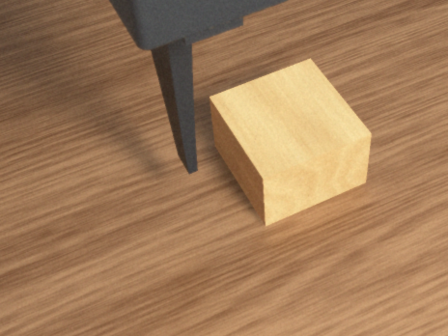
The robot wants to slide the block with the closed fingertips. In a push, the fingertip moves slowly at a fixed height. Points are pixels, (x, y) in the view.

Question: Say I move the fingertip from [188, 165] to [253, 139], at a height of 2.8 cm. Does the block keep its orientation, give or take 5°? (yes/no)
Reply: yes

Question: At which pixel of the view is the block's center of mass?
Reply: [288, 140]

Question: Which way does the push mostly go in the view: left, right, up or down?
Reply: right
